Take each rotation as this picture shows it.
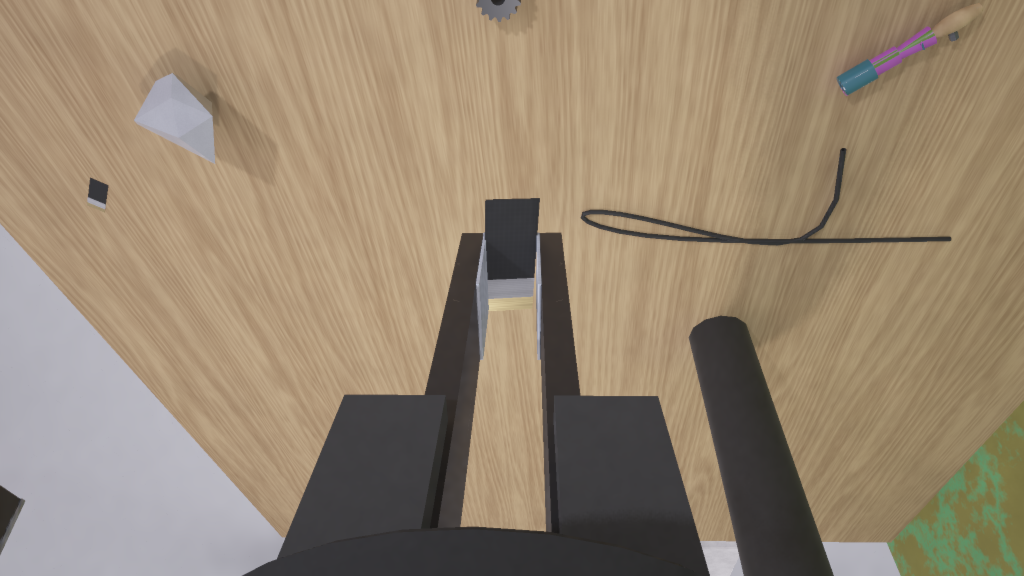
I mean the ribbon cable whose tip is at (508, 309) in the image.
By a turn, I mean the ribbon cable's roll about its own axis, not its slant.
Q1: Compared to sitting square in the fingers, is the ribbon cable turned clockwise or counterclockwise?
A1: Counterclockwise
